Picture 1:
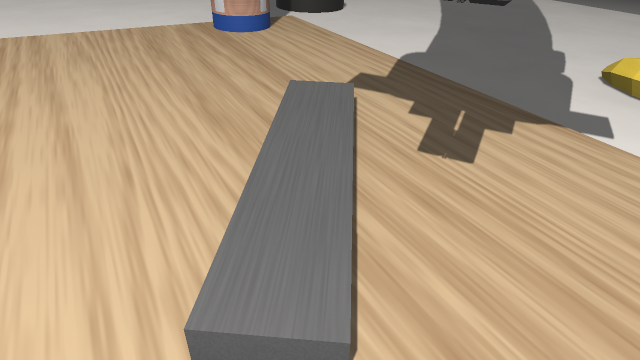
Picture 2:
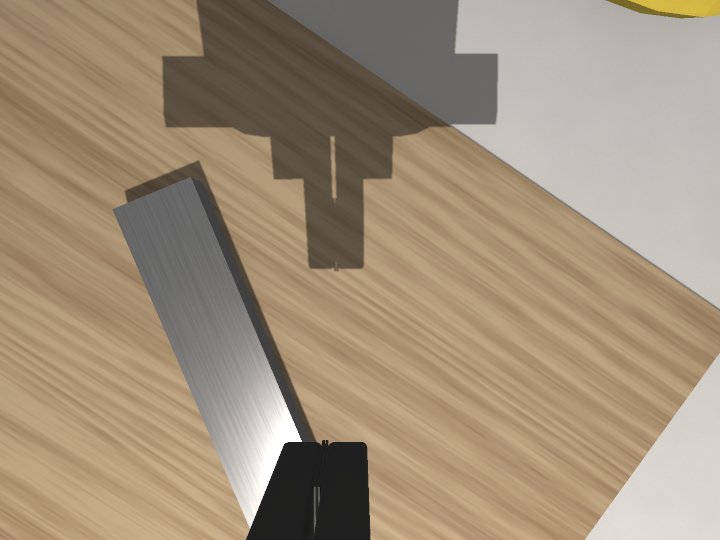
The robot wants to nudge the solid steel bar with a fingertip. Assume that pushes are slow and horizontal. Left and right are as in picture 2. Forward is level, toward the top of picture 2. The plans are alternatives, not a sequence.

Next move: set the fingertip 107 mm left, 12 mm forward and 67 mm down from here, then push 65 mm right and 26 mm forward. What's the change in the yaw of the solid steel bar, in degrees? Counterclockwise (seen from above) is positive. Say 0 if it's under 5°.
-31

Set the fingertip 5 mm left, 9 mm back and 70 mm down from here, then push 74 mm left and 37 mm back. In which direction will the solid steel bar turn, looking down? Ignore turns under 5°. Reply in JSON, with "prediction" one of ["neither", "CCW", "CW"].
{"prediction": "CW"}

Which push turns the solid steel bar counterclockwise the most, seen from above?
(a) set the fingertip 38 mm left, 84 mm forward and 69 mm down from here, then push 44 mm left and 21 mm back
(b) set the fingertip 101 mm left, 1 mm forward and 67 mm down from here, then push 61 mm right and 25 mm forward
(a)

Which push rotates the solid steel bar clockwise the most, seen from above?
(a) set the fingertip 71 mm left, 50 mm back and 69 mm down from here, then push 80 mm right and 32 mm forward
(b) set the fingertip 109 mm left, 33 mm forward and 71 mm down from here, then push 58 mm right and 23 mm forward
(b)
